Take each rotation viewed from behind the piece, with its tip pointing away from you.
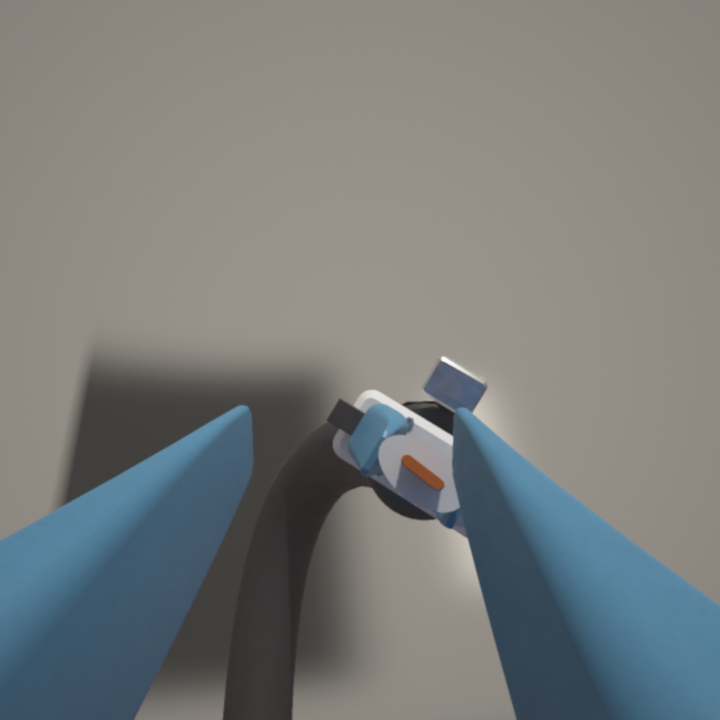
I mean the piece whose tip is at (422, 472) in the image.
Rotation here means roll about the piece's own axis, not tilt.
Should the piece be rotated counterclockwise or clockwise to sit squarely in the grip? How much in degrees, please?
clockwise, 6°
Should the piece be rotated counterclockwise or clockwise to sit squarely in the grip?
clockwise
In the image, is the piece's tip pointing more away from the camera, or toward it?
toward
